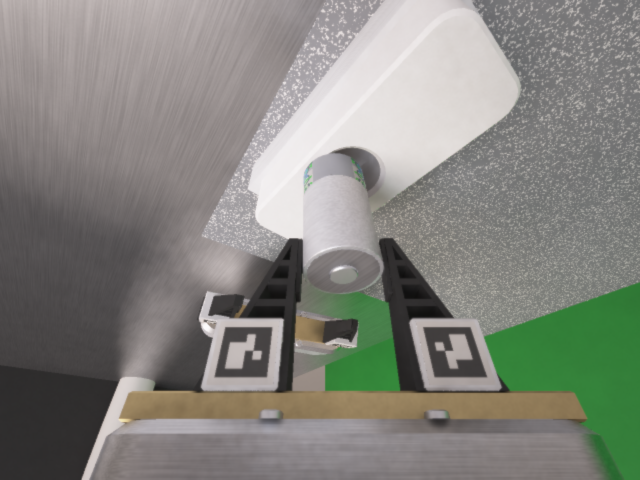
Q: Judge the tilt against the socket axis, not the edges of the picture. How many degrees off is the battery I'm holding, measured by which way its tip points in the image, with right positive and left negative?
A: -3°
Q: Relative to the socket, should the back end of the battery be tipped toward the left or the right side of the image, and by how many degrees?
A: Toward the left side, 3 degrees
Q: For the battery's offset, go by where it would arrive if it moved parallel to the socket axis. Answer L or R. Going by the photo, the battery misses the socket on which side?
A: L
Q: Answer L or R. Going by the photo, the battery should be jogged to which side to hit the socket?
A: R
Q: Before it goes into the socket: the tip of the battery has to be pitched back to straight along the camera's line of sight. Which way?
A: Toward the lens
